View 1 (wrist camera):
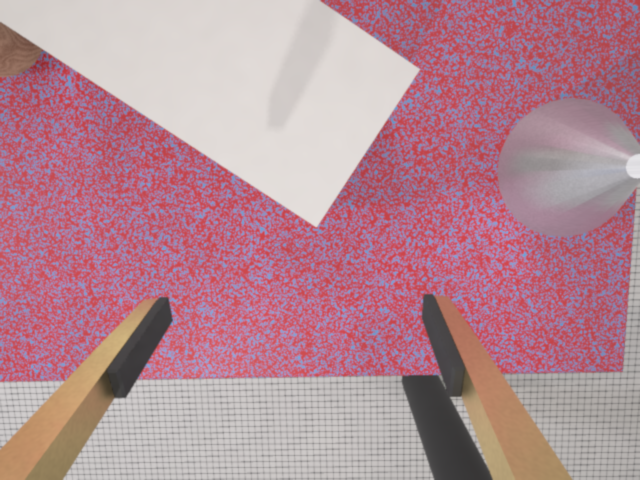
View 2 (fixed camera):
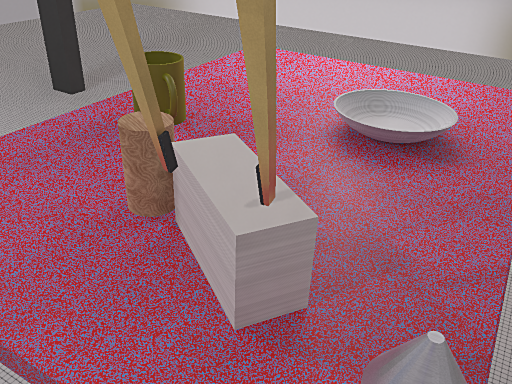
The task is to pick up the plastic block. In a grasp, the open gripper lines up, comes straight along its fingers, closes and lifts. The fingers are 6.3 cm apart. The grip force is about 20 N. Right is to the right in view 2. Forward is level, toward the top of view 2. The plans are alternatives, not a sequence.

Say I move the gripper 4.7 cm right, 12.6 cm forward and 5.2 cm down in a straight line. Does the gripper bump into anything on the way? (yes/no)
yes

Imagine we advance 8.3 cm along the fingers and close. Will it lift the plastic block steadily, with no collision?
No

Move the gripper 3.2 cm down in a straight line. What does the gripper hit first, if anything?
Nothing
